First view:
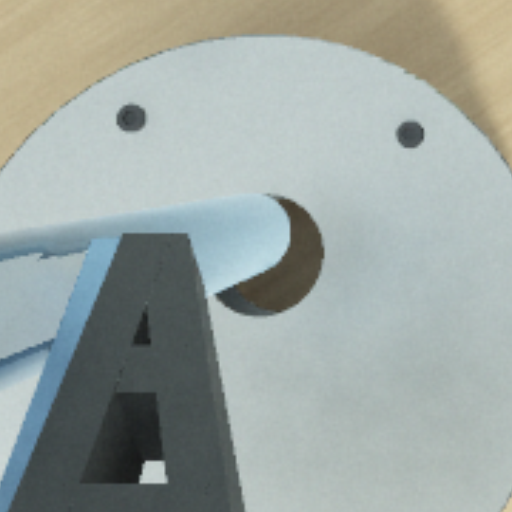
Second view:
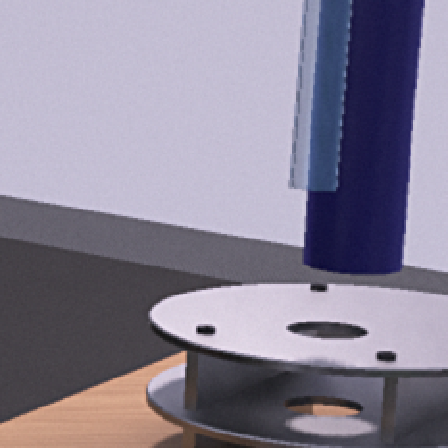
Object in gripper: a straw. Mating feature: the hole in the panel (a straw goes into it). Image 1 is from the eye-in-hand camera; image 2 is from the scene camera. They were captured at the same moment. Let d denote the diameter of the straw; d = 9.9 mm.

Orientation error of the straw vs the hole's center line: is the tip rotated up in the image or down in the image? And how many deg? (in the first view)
up, 4.4 degrees
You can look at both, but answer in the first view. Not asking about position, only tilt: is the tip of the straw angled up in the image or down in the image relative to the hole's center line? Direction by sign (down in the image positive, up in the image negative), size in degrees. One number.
-4.4
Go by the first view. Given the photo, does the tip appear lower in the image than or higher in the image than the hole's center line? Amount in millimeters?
higher, 3 mm
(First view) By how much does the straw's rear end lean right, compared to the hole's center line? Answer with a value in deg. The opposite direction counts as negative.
+0.3
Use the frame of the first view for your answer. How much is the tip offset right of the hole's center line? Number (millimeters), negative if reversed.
+4
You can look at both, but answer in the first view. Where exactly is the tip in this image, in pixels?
[249, 233]
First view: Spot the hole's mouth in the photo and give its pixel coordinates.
[262, 254]
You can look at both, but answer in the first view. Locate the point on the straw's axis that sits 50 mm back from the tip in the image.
[132, 269]
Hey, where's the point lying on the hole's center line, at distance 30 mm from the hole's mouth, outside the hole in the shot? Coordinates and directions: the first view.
[213, 254]
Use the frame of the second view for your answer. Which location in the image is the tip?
[312, 189]
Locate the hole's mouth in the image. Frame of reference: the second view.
[327, 330]
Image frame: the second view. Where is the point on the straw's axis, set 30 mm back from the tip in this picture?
[324, 42]
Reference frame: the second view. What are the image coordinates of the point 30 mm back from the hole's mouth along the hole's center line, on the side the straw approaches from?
[335, 188]
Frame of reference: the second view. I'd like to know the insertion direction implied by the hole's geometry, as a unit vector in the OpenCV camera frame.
[-0.05, 0.97, 0.24]
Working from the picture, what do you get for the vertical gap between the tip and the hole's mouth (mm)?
30 mm
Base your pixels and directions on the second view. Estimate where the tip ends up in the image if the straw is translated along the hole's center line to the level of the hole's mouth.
[305, 329]
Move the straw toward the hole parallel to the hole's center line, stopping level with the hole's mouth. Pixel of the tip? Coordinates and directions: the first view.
[292, 236]
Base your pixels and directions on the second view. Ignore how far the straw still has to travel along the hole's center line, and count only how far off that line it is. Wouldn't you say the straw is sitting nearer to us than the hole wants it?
Yes
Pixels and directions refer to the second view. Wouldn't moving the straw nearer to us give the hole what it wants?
No
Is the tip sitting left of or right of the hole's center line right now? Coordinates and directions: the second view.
left
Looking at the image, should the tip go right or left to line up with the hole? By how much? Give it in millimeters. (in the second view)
right, 5 mm
